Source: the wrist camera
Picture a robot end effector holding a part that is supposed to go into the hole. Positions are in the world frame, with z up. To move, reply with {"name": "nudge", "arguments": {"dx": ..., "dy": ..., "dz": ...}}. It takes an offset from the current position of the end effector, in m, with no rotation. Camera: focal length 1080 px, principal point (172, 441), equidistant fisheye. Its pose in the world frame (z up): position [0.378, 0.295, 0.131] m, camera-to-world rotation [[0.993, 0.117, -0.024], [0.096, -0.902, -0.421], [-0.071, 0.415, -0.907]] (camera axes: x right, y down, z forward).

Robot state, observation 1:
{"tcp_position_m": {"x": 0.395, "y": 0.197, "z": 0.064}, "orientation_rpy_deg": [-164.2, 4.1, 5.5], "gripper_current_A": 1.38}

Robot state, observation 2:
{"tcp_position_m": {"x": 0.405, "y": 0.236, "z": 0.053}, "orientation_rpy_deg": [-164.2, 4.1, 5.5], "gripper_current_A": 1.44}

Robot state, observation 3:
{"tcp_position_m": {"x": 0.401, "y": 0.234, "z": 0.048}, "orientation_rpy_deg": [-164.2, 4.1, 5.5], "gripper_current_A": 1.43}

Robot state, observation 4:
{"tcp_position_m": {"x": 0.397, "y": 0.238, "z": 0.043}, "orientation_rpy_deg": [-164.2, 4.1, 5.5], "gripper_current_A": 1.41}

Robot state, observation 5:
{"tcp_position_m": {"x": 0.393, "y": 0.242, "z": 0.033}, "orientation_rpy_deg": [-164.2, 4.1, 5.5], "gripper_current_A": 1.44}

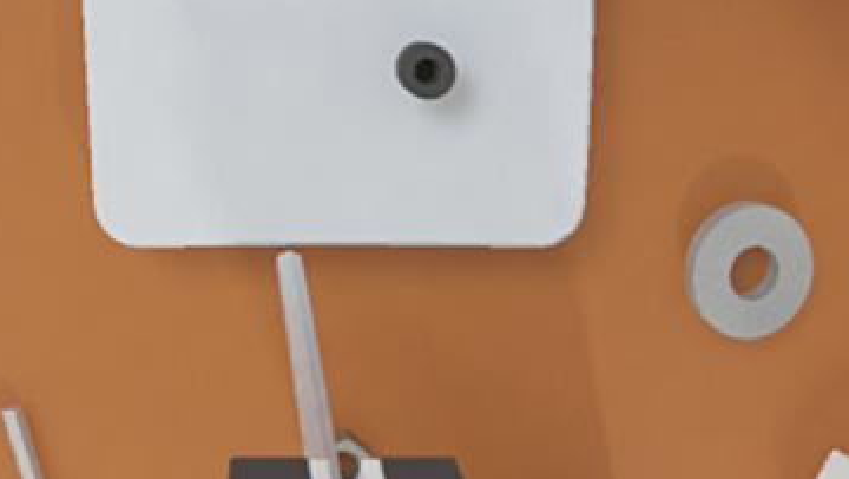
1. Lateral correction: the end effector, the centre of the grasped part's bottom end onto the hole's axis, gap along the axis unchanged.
{"name": "nudge", "arguments": {"dx": 0.017, "dy": 0.030, "dz": 0.000}}
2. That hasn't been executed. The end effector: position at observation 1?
{"x": 0.395, "y": 0.197, "z": 0.064}
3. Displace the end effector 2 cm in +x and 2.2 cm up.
{"name": "nudge", "arguments": {"dx": 0.020, "dy": 0.000, "dz": 0.022}}
